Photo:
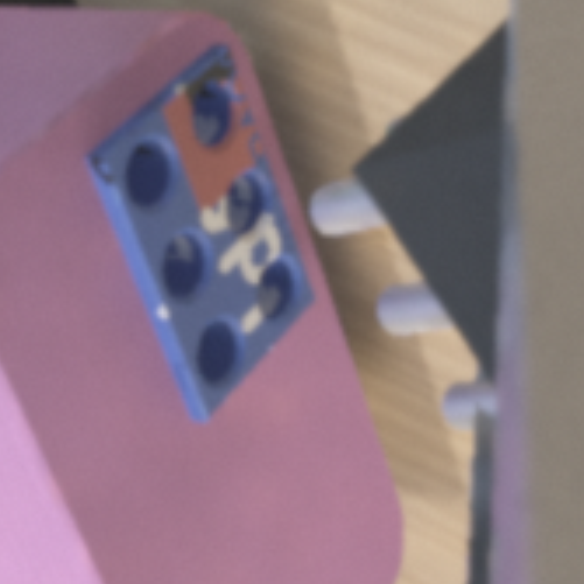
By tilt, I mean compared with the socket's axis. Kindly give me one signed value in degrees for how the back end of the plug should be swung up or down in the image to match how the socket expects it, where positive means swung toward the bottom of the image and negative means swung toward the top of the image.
+11°

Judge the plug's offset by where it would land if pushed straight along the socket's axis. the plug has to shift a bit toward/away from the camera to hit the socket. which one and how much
away, 4.5 mm

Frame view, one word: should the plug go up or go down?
up

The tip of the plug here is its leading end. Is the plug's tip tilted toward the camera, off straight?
No.
